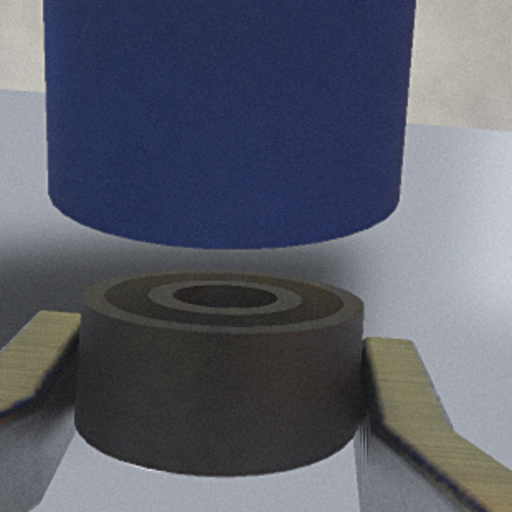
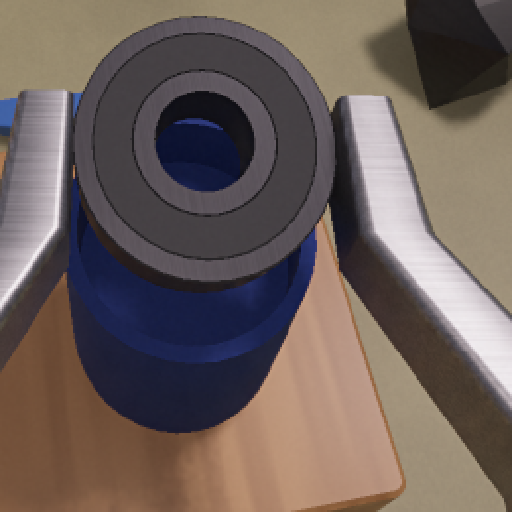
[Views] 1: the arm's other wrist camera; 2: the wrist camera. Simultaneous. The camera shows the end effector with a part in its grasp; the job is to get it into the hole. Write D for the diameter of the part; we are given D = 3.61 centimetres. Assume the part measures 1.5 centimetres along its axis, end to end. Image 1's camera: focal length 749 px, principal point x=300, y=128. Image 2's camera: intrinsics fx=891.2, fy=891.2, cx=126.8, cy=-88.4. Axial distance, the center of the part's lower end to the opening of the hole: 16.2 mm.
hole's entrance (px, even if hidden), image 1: x=228, y=183
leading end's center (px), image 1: x=225, y=295
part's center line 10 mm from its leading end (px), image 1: x=221, y=372
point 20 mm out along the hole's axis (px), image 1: x=223, y=333
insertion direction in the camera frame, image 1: [0.05, -0.97, -0.23]
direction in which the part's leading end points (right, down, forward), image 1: [0.06, -1.00, 0.01]
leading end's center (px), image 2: x=195, y=164
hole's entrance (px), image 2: x=188, y=225
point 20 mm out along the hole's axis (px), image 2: x=196, y=171
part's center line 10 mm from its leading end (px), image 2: x=201, y=149
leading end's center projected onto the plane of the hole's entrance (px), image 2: x=188, y=207
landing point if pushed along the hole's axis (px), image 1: x=229, y=176
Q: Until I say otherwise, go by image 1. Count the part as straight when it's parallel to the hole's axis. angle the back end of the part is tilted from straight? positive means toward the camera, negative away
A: +13.5°
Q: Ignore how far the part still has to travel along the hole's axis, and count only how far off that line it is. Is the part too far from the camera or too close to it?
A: Too far from the camera, by 3.0 mm.
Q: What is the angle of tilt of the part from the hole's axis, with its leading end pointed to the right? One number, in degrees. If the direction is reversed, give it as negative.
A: 1.7
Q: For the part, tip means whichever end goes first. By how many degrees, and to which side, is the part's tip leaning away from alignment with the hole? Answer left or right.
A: 1.7 degrees, right
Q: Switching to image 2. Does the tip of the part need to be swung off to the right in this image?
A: Yes.
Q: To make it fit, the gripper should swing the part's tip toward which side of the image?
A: Right
